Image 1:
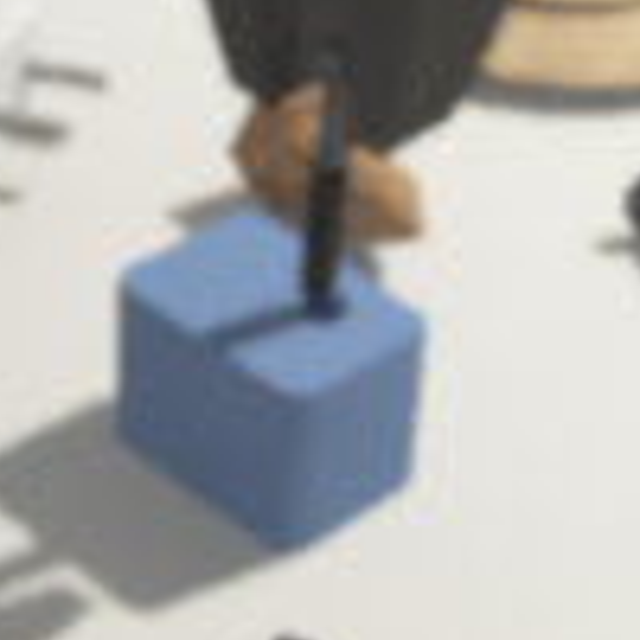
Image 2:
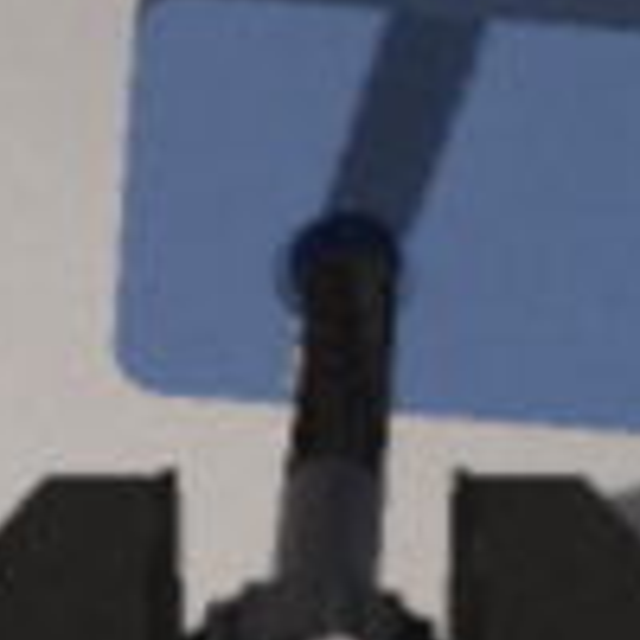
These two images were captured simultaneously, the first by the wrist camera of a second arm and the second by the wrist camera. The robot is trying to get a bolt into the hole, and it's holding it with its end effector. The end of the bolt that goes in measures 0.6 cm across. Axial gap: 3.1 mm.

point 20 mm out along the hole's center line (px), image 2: [349, 448]
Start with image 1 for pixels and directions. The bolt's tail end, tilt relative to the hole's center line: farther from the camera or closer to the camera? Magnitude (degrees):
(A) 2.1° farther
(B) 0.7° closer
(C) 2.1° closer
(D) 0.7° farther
C
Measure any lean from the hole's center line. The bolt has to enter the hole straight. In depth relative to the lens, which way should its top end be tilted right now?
Away from the lens
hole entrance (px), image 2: [345, 271]
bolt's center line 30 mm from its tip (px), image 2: [325, 576]
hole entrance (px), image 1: [319, 306]
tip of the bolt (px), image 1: [316, 289]
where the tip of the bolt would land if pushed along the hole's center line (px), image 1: [315, 307]
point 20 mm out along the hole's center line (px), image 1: [327, 189]
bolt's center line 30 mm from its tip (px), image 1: [338, 115]
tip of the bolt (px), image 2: [351, 288]
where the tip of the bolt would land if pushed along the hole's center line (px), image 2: [350, 262]
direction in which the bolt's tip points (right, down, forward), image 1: [-0.14, 0.85, 0.51]
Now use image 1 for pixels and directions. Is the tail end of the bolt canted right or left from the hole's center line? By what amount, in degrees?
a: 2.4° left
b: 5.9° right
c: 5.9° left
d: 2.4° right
d
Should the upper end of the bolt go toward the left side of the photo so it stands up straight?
Yes
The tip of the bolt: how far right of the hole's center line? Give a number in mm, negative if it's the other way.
-0.6
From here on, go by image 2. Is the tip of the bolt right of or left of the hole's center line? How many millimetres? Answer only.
right, 0.3 mm
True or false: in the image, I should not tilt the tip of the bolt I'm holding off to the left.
False
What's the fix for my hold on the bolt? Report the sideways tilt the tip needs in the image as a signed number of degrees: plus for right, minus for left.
-3.2°
